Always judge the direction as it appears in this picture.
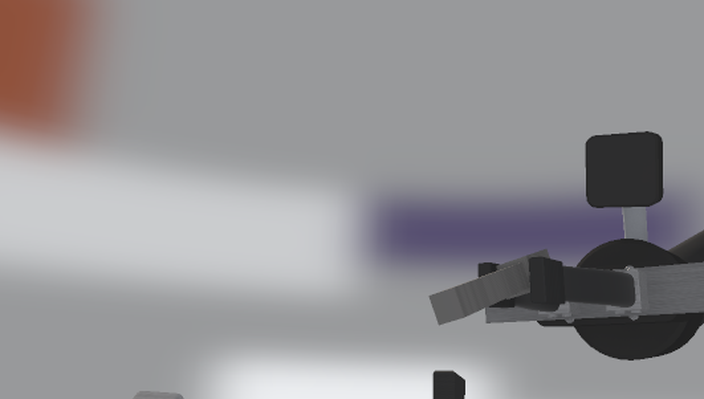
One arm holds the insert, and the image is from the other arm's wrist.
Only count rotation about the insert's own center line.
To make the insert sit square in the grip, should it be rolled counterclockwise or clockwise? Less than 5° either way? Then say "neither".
Clockwise
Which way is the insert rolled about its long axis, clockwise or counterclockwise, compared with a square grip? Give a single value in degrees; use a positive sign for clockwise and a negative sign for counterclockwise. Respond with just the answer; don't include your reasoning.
-12
